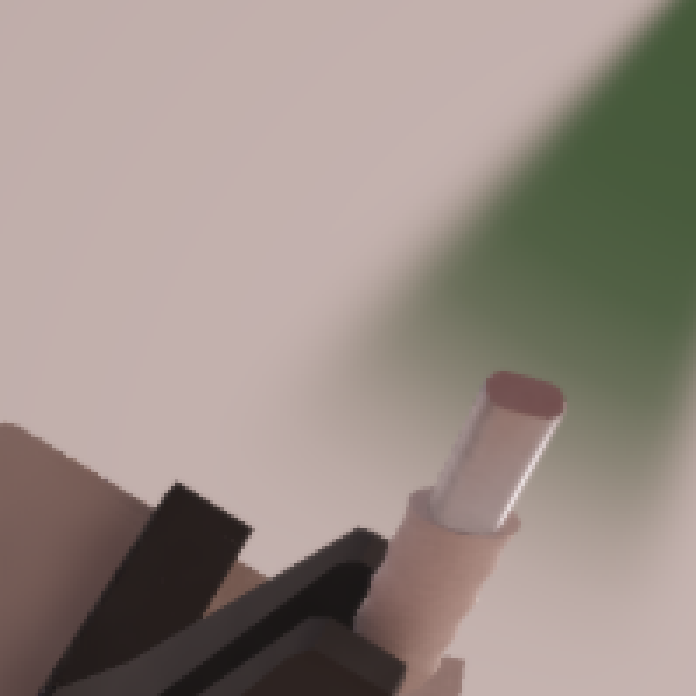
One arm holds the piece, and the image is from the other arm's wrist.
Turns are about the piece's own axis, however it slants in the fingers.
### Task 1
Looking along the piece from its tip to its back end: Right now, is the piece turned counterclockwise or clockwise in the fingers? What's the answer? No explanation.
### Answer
Counterclockwise
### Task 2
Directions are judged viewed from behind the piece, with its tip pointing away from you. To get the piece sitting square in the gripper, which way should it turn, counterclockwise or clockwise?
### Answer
Counterclockwise
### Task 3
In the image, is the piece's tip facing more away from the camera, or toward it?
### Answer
Toward
